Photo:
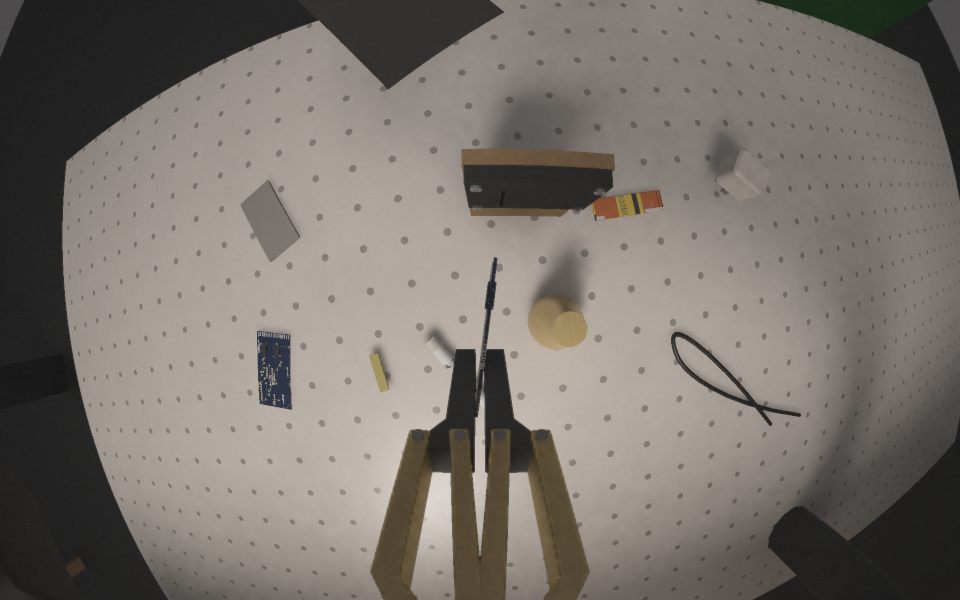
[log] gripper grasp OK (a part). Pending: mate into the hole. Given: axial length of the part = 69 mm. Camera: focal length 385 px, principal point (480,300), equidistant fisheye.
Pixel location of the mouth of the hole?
(502,199)
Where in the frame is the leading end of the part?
(494,262)
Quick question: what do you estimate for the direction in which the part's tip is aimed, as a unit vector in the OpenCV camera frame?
[0.12, -0.99, 0.04]
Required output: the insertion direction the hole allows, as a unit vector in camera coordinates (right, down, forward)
[0.00, -1.00, -0.04]
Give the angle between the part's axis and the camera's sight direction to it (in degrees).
82.2
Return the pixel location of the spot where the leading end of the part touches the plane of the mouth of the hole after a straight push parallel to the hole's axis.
(493,190)
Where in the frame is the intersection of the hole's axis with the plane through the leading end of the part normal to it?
(502,264)
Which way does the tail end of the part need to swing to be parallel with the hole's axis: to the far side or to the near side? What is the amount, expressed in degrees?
4.5 degrees to the far side
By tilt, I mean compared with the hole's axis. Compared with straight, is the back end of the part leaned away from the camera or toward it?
Toward the camera
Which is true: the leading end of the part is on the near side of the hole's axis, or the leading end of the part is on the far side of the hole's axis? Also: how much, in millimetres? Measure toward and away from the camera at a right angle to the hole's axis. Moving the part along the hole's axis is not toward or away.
Hard to tell from this view: probably between 24.0 mm to the near side and 14.0 mm to the near side. A closer look or another angle would help.
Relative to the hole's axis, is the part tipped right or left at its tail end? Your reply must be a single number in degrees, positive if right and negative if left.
-6.8
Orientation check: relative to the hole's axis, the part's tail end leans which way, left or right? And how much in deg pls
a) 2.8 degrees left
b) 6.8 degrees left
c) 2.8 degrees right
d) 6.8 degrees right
b
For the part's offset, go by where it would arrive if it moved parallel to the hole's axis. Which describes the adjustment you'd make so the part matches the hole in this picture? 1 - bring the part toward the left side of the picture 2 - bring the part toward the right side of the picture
2
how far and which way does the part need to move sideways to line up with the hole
4.1 mm right
